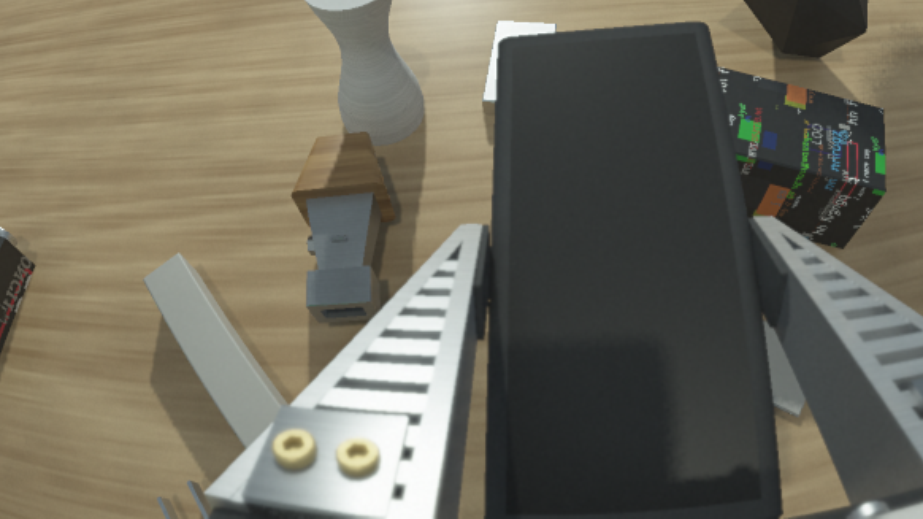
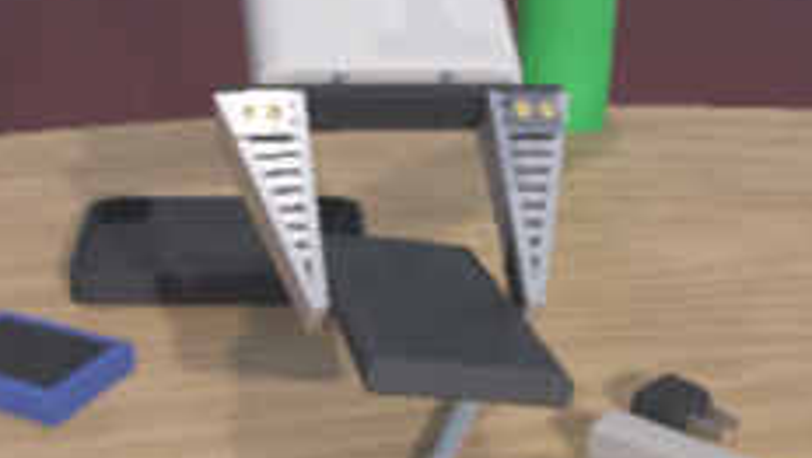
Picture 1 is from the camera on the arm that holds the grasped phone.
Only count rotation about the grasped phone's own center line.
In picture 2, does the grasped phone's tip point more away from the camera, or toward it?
Toward
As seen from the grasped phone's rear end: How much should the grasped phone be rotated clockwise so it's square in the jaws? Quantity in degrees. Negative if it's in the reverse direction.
7
